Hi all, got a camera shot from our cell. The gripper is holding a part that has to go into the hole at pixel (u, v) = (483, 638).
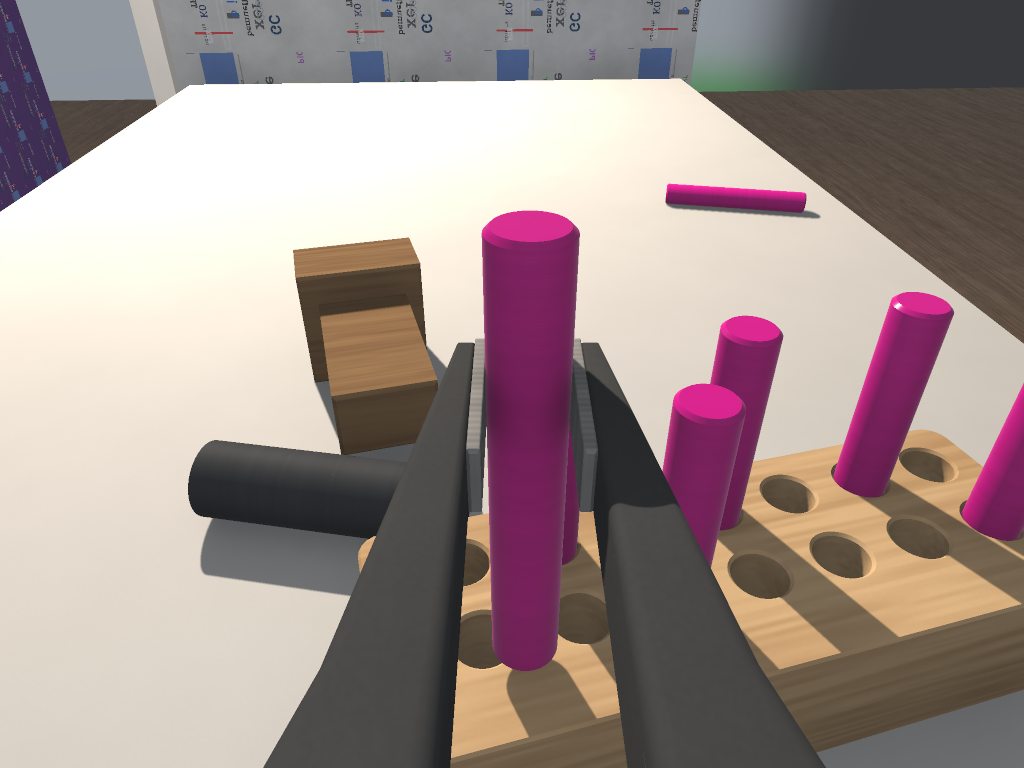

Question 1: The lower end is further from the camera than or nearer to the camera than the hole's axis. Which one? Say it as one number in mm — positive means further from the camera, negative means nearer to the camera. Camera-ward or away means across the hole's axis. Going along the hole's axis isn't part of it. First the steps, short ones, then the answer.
Lower end at (524, 645), hole at (483, 638)
Gap along the axis ≈ 4.3 mm
Pushed straight in, it lands at (524, 658)
Its miss has a component of 21.0 px nearer to the camera
Scale that way ≈ 4.38 px/mm
Offset = 21.0 / 4.38 = 4.8 mm
So: -4.8
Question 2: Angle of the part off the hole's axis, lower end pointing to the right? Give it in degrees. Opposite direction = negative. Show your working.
Lower end at (524, 645)
50 mm back along its center line: (527, 438)
If it were straight, that would be at (528, 438)
The difference has a component of 0.4 px to the left
At about 6.57 px/mm, that's 0.4 / 6.57 = 0.1 mm
Its upper end leans asin(0.1 / 50) = 0° that way
So: 0
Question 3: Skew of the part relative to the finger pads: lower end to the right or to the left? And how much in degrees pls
0 degrees
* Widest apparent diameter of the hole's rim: 64 px
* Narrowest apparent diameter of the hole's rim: 54 px
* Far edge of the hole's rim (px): (483, 612)
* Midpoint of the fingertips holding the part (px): (527, 365)
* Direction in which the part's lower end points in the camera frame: [0.00, 0.83, 0.56]
